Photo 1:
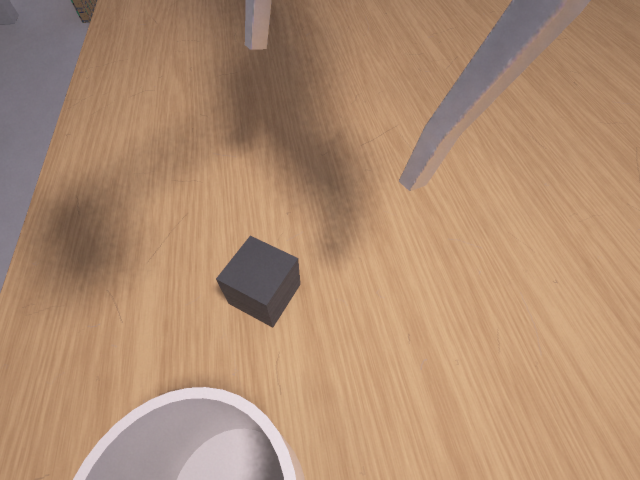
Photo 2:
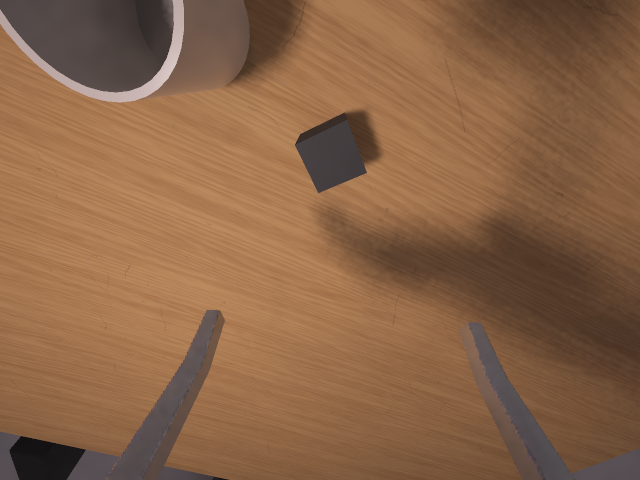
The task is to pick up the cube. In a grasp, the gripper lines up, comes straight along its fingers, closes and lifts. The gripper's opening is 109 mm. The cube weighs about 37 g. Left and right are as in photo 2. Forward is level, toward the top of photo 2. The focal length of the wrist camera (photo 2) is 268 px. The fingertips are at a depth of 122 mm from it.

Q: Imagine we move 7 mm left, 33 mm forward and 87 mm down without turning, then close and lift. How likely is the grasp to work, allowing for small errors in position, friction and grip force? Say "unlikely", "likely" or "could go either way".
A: unlikely
